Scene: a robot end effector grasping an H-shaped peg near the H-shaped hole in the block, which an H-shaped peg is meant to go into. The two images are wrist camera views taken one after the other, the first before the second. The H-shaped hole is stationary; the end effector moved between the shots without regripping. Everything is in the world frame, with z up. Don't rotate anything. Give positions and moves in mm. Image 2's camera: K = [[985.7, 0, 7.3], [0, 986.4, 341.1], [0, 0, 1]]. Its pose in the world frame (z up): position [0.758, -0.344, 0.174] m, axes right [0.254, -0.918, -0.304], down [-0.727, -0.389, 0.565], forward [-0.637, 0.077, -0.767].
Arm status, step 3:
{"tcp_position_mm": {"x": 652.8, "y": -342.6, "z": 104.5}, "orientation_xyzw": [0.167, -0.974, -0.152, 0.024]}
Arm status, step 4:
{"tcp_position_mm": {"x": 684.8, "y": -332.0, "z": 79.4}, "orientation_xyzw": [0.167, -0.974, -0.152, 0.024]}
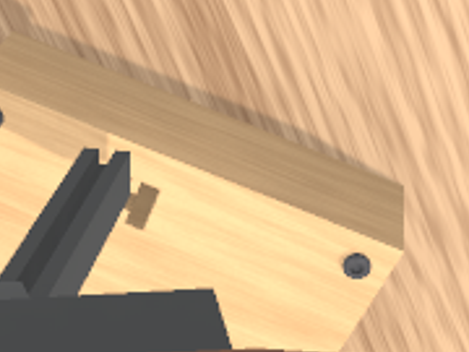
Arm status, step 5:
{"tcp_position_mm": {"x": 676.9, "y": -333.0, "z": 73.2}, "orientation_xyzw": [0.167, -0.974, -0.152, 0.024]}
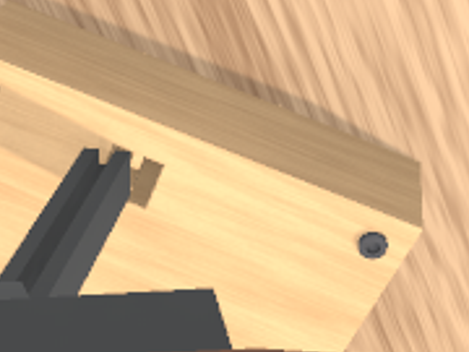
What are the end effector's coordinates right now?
{"x": 676.9, "y": -333.0, "z": 73.2}
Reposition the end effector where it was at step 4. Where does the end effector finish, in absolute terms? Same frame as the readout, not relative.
{"x": 684.8, "y": -332.0, "z": 79.4}
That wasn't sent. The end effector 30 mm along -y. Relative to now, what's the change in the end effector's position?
{"x": 0.0, "y": -30.0, "z": 0.0}
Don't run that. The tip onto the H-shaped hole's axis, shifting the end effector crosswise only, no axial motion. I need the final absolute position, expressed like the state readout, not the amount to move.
{"x": 677.3, "y": -336.8, "z": 73.2}
